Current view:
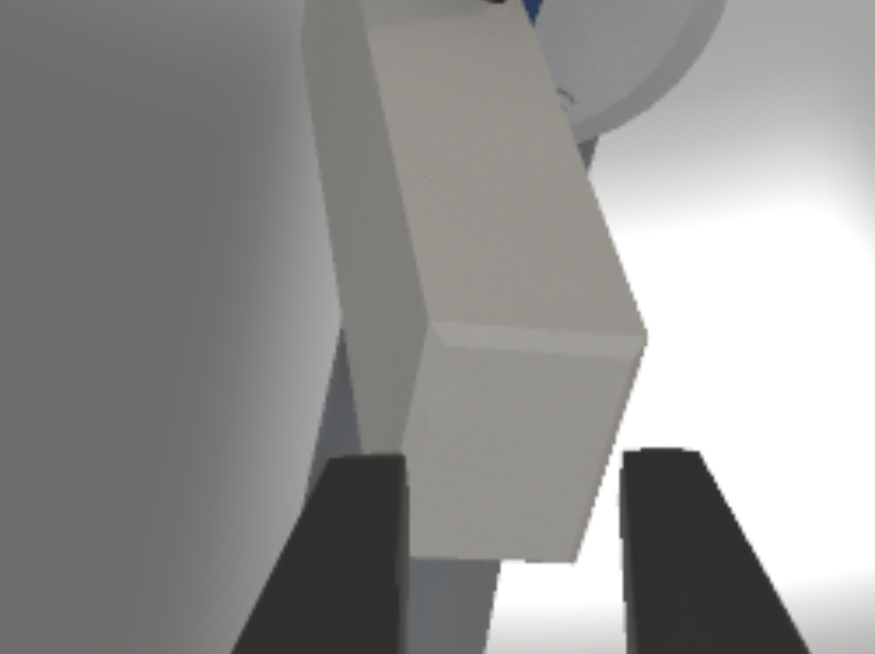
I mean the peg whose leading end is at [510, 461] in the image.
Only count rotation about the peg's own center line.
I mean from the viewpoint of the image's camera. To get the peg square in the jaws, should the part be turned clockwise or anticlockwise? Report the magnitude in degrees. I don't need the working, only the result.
8° clockwise
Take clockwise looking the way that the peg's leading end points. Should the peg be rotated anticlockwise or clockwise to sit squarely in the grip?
Anticlockwise
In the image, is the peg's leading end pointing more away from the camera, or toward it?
Toward
